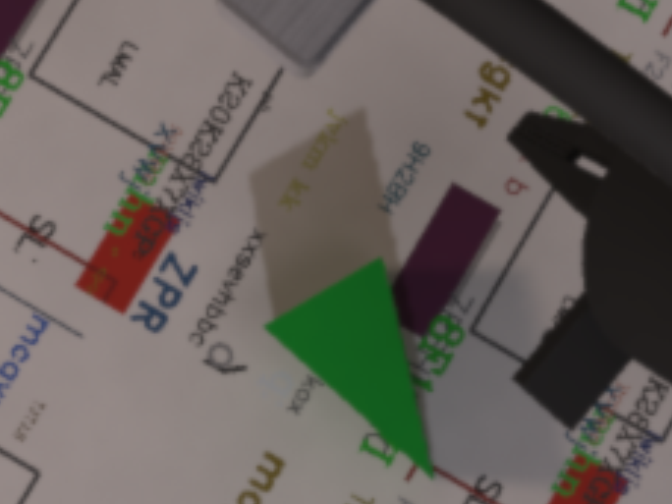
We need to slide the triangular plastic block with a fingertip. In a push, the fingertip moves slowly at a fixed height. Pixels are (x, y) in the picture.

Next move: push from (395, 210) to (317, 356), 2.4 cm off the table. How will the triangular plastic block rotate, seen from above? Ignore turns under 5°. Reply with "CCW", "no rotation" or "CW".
CCW
